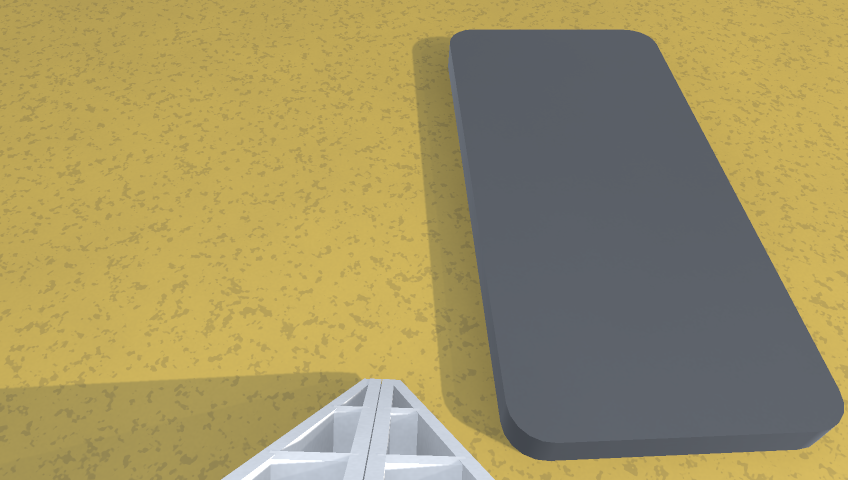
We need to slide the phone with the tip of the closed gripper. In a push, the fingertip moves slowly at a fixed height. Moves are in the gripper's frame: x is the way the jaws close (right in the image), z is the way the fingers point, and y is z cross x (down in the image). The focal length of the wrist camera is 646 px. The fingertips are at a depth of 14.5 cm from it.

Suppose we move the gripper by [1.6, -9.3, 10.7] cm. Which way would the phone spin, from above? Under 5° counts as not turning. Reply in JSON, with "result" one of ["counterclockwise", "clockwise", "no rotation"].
{"result": "no rotation"}

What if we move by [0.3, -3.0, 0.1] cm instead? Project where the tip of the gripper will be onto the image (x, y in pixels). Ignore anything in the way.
[399, 262]

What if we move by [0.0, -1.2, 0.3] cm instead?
[384, 340]
